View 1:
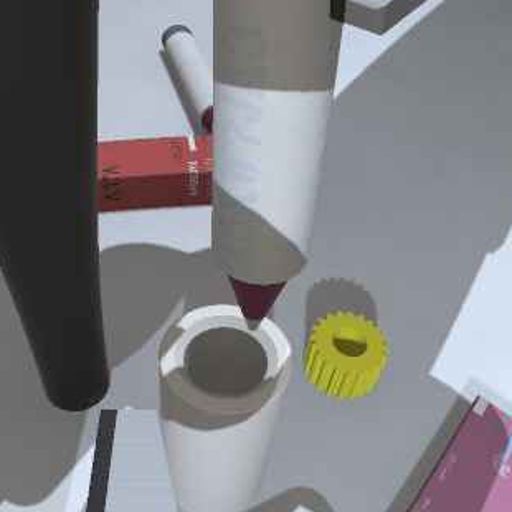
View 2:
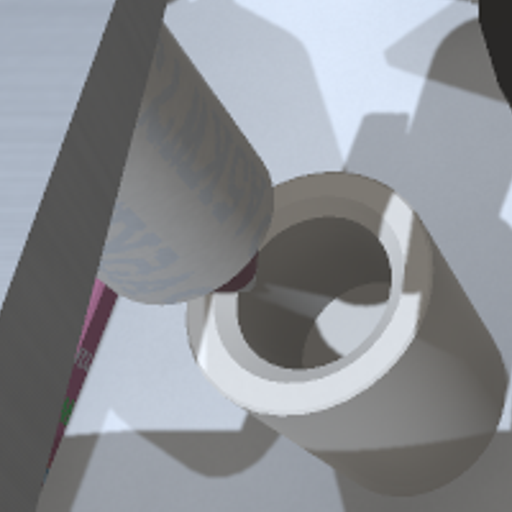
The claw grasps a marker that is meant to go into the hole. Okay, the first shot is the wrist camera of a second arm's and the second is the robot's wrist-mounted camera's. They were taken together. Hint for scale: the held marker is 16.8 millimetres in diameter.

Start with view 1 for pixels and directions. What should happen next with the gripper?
Tilt the marker's back end 2 deg right, pivoting on its bottom. Move the marker 4 mm left and 1 mm towards the camera. Then guide it straight in.
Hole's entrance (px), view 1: (226, 355)
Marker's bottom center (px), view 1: (252, 328)
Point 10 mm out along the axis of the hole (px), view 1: (229, 325)
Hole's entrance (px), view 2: (310, 285)
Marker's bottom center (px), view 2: (247, 284)
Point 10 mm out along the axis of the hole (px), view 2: (284, 258)
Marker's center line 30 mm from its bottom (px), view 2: (150, 181)
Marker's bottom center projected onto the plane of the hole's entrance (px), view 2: (273, 308)
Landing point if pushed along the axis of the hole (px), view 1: (248, 354)

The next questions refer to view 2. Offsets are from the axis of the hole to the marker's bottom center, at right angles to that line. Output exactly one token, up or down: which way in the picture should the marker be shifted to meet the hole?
up
